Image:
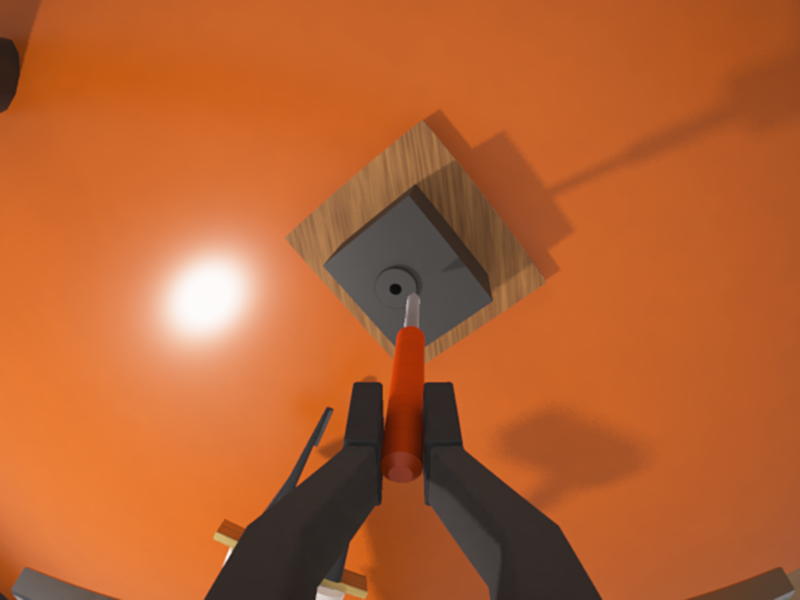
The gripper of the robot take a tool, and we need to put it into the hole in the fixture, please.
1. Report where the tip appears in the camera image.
[414, 293]
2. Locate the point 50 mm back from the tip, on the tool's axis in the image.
[409, 353]
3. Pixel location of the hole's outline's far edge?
[393, 294]
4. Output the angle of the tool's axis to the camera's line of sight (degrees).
21 degrees
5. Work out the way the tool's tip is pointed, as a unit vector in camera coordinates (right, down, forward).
[0.05, -0.38, 0.92]
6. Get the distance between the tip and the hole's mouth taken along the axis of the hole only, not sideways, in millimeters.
8.3 mm
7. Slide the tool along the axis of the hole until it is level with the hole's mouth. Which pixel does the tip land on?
[415, 285]
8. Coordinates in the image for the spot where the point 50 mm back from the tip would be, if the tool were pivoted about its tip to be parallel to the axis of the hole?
[399, 356]
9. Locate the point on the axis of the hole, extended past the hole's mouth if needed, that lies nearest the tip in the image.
[392, 296]
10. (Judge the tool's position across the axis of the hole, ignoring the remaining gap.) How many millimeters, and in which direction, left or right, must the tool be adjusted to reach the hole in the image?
7.7 mm, left
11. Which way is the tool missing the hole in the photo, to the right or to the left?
It's missing it to the right.
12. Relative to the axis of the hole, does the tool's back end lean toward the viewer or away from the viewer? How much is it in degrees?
Toward, 2 degrees
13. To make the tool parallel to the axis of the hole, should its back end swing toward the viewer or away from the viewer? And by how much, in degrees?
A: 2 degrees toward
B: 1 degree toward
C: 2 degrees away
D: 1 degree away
C
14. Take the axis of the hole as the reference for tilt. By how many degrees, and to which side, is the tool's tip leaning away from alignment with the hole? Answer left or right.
3 degrees, left
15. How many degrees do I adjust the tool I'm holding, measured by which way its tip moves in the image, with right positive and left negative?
3°
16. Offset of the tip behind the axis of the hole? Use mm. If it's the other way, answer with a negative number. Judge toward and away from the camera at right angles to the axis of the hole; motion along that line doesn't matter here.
-4.0
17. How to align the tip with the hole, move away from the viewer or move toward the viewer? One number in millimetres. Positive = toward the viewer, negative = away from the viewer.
-4.0
